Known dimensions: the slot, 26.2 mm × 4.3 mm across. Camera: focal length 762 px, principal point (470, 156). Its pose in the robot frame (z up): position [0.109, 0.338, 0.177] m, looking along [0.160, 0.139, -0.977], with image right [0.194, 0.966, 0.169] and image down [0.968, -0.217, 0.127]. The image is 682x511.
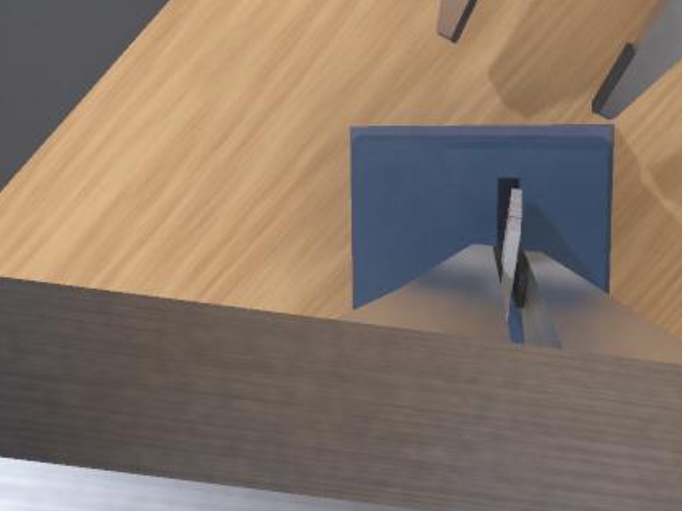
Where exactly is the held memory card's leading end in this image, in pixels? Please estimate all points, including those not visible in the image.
(508, 243)
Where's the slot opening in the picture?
(508, 239)
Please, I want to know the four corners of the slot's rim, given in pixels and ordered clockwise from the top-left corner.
(499, 179), (519, 179), (517, 298), (497, 298)
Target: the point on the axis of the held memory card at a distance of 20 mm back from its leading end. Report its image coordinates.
(506, 275)
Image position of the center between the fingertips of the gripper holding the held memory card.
(505, 262)
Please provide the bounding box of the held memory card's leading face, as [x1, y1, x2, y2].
[496, 188, 522, 297]
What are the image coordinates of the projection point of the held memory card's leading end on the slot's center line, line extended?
(509, 242)
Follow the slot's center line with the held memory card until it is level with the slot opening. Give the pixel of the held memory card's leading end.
(507, 240)
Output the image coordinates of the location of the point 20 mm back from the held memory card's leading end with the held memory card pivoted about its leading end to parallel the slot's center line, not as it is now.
(516, 269)
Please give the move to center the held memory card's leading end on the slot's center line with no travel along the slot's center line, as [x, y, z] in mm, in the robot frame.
[-0.2, 0.1, 0.0]
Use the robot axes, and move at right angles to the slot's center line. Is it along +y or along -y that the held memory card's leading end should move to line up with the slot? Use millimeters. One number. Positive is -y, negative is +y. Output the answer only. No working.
-0.1
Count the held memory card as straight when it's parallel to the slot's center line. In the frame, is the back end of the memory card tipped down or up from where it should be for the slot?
down
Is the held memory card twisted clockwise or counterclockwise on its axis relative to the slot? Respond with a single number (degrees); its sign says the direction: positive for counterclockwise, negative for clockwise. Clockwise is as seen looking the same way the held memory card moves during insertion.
-7
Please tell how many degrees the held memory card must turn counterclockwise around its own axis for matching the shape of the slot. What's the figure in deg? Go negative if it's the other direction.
7
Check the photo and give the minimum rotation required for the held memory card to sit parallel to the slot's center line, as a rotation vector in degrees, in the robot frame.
[-6, -2, -1]
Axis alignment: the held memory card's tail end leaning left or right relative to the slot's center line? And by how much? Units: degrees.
5 degrees left
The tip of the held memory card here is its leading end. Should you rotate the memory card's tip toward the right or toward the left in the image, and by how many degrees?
Toward the left, 5°
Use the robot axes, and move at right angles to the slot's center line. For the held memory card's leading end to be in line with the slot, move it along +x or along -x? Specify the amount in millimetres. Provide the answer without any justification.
0.2 mm -x
